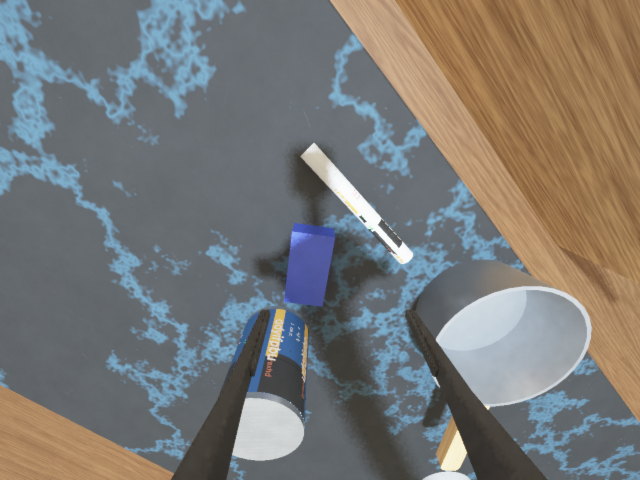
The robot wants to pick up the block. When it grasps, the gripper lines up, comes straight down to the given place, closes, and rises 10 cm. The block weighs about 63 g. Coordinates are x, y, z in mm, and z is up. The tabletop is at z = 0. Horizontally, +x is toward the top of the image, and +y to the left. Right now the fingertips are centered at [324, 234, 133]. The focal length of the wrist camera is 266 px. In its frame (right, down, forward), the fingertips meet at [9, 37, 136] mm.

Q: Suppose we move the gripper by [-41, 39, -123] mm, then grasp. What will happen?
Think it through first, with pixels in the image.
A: Open fingertips: [255, 268] and [324, 268]
Their height above the table: 10 mm
Way in: a finger hits the block at [326, 274].
Answer: A finger hits the block on the way in.
